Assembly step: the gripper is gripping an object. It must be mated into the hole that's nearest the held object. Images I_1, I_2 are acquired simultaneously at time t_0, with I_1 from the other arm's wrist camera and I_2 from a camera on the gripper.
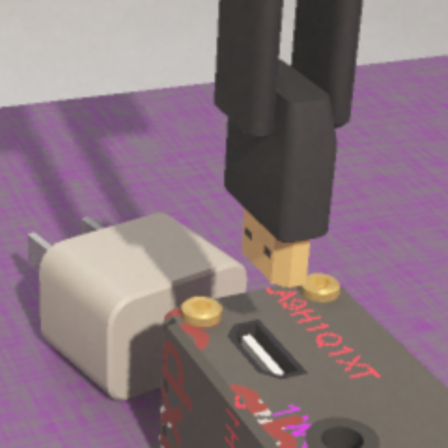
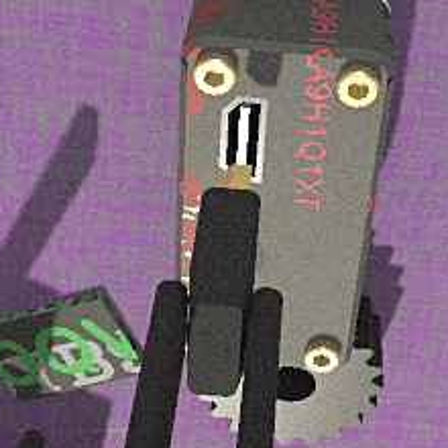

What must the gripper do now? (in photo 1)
It's lined up and straight, so slide it straight in.
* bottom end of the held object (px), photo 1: x=269, y=265
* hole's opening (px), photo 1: x=262, y=349
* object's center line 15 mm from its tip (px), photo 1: x=277, y=173
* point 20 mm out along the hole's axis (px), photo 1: x=271, y=234
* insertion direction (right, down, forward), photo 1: [-0.04, 0.84, 0.54]
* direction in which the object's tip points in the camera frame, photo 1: [-0.04, 0.84, 0.54]
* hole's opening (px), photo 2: x=242, y=139
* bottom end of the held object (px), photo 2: x=234, y=200
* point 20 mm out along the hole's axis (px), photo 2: x=231, y=223
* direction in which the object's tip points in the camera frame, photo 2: [0.02, -0.55, 0.84]
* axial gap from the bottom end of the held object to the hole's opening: 14.8 mm
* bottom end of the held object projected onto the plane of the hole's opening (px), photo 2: x=242, y=140
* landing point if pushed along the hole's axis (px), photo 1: x=262, y=350

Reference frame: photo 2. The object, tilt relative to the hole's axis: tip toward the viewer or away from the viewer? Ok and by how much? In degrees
0°
